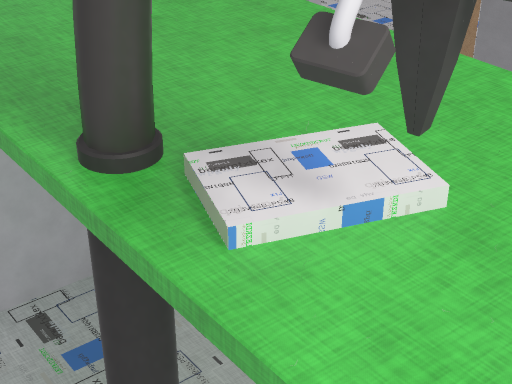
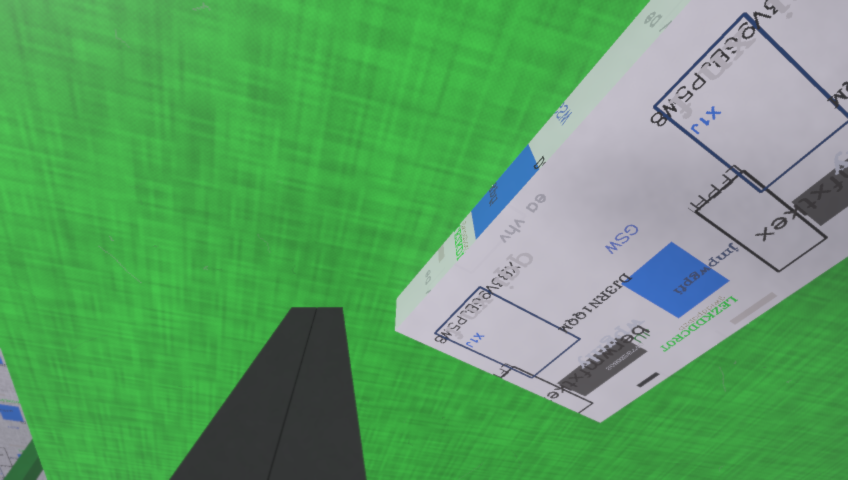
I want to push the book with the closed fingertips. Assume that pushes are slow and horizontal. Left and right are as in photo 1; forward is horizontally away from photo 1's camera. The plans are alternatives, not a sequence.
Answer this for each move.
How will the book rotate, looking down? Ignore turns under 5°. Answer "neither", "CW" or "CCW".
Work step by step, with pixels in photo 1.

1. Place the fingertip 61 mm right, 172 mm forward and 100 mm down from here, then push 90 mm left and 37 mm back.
Center of mass: (311, 179)
Path: (438, 148) to (354, 165)
Looking along the push, its line passes 1 mm left of the center of mass.
That leaves almost no lever to turn it.
Answer: neither

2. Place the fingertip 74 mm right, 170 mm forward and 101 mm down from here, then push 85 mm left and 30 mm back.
Center of mass: (311, 179)
Path: (451, 149) to (371, 163)
Looking along the push, its line passes 1 mm right of the center of mass.
That leaves almost no lever to turn it.
Answer: neither

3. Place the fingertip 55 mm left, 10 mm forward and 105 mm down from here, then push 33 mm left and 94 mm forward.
Center of mass: (311, 179)
Path: (339, 238) to (295, 184)
Looking along the push, its line passes 19 mm left of the center of mass.
Pushing on the left turns it clockwise.
Answer: CW
